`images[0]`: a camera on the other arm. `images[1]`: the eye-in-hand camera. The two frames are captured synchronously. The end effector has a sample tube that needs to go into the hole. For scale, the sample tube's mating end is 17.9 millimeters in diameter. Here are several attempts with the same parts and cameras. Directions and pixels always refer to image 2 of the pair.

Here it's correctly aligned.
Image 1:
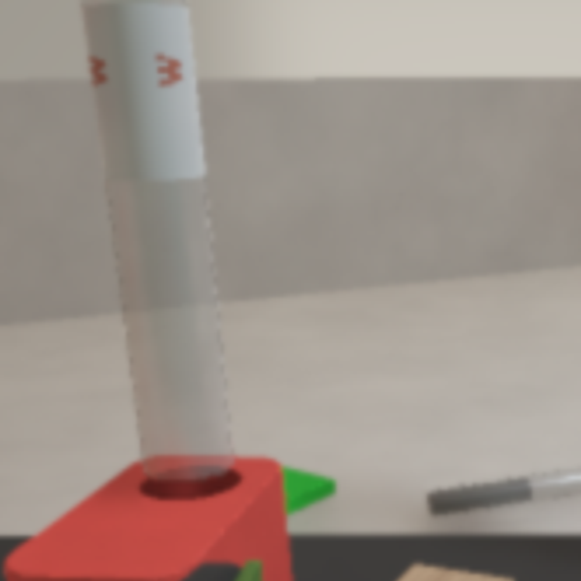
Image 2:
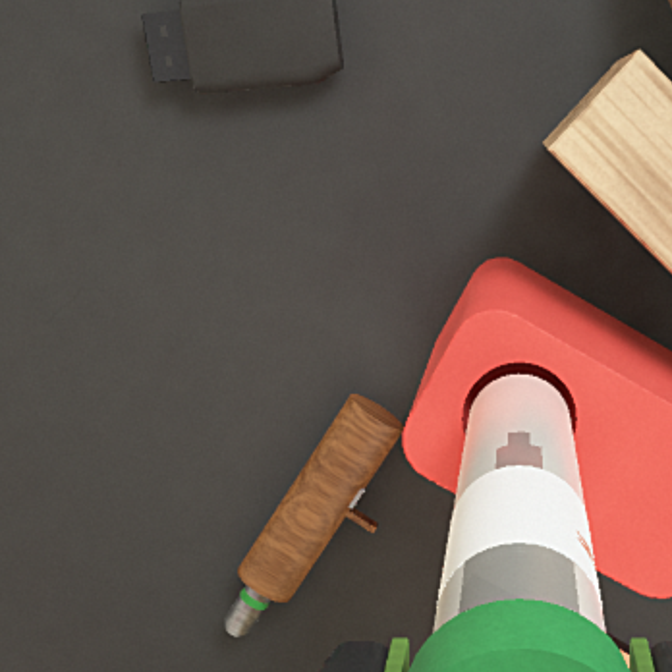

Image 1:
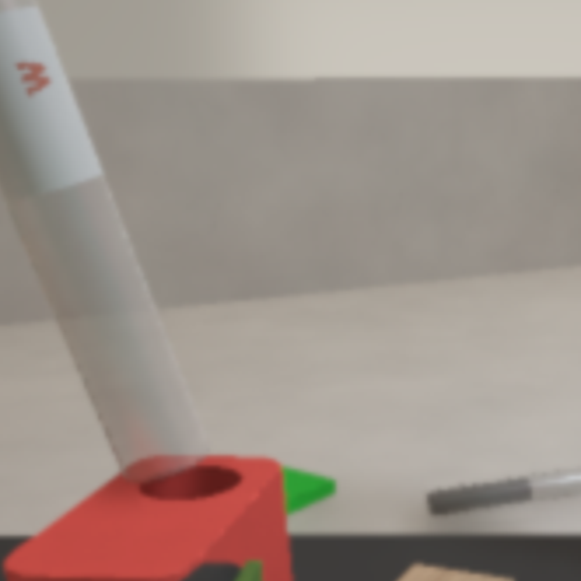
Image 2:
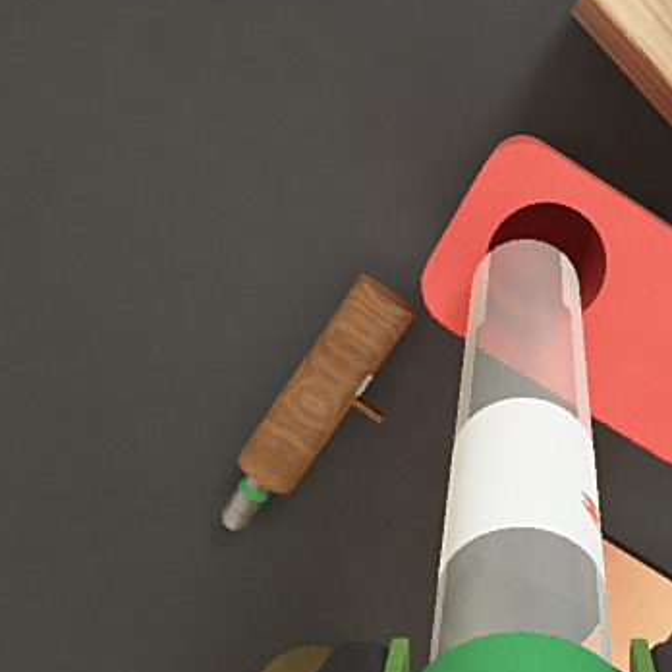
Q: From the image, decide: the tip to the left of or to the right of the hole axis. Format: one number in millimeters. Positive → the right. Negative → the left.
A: -3
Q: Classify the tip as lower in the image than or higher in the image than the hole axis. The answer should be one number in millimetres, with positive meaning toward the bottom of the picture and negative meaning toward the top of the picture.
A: 4
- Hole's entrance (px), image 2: (546, 264)
